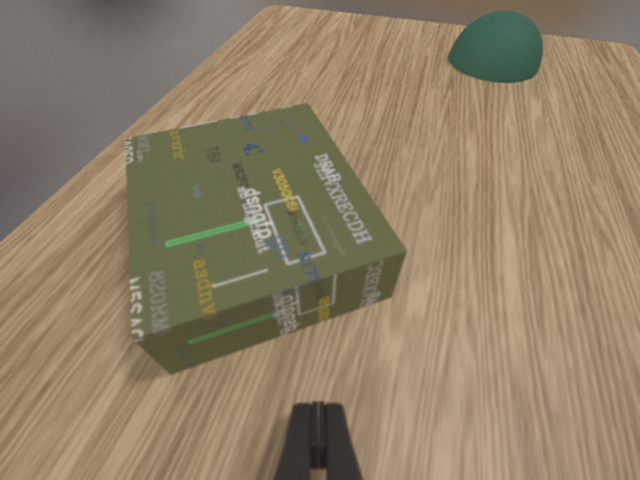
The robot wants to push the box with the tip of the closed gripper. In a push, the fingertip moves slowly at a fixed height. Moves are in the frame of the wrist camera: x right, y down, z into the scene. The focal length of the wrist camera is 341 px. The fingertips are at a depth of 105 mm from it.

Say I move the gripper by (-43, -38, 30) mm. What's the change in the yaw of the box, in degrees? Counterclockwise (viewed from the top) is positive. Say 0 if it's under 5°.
-20
